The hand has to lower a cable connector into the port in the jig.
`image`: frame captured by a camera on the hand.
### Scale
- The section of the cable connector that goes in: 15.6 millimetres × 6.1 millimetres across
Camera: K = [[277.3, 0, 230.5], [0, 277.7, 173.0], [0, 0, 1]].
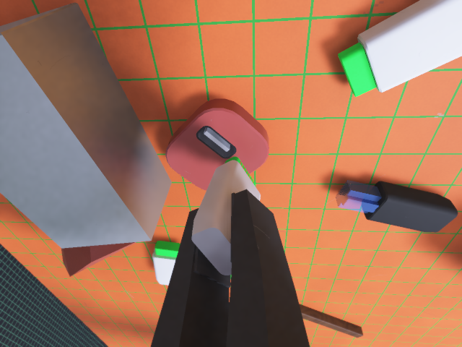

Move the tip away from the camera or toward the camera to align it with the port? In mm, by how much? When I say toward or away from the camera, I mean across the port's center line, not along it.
Toward, 6.7 mm
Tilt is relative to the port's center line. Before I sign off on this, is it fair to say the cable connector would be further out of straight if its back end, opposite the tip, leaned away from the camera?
No
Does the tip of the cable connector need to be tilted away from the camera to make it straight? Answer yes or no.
no
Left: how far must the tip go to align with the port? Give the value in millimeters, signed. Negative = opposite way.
11.2
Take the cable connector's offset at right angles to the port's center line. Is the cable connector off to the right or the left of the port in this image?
The right
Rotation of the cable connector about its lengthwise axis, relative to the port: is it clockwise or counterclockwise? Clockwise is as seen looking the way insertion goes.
Clockwise
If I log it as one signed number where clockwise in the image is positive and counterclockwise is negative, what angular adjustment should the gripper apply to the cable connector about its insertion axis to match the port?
-12°
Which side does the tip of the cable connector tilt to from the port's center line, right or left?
Right
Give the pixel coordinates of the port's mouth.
[216, 142]
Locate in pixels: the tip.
[240, 173]
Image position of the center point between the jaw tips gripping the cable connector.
[231, 210]
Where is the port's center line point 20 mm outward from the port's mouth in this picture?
[209, 176]
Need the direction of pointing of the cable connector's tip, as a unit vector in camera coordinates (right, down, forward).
[0.16, -0.50, 0.85]
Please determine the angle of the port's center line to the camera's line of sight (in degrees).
36°
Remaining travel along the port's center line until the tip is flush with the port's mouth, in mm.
8.7 mm
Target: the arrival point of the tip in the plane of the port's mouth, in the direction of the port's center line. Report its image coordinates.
[241, 159]
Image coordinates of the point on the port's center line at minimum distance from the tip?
[213, 156]
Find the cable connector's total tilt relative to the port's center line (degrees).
12°
